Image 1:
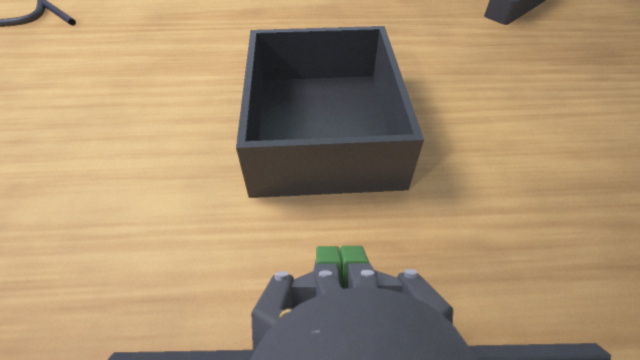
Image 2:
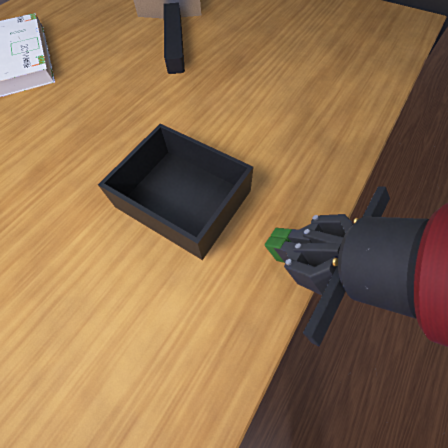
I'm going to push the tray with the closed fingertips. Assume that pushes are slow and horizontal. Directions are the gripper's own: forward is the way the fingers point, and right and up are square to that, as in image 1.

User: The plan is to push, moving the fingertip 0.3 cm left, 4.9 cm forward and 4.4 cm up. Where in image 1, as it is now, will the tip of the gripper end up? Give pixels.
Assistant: [327, 162]

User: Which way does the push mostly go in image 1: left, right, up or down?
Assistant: up

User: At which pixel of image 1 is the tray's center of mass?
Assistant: [323, 110]

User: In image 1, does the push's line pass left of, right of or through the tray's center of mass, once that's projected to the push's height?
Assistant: Through it

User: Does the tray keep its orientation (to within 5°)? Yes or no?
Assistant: Yes

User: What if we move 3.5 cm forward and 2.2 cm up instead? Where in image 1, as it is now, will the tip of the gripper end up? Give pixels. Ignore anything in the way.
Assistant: [335, 206]
